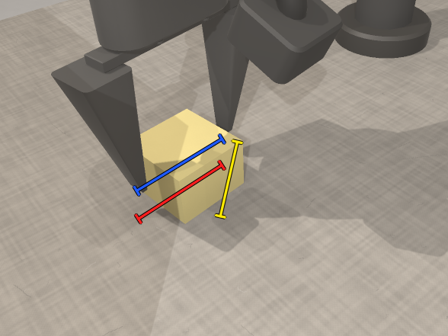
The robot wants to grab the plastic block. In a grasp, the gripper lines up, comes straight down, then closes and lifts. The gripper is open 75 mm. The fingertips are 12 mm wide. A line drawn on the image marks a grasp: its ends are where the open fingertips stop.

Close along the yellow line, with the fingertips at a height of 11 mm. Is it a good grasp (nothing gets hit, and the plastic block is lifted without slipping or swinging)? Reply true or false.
false
